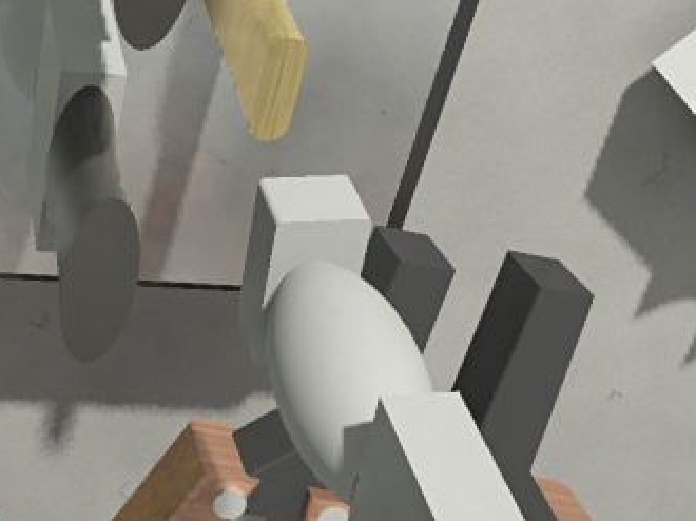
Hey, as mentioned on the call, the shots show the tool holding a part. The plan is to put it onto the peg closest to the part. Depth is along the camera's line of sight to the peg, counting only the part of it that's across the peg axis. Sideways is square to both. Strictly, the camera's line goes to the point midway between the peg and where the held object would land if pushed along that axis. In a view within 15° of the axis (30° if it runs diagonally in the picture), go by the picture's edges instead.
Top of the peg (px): x=277, y=90
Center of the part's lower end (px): x=290, y=247
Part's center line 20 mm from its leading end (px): x=339, y=363
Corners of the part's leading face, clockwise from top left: x=258, y=176, x=349, y=173, x=320, y=313, x=235, y=316
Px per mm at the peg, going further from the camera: 7.3
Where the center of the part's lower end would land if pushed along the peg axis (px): x=252, y=139

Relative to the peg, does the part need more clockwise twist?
Yes.

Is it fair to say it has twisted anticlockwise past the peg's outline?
Yes

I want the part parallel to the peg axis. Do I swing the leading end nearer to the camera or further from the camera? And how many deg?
2 degrees further

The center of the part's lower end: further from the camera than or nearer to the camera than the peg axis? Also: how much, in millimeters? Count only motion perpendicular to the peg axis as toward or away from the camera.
4.9 mm further

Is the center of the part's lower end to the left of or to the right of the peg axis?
Left

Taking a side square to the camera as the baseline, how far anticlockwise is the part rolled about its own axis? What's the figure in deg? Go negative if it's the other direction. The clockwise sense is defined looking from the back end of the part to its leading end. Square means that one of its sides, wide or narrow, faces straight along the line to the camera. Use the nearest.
-27
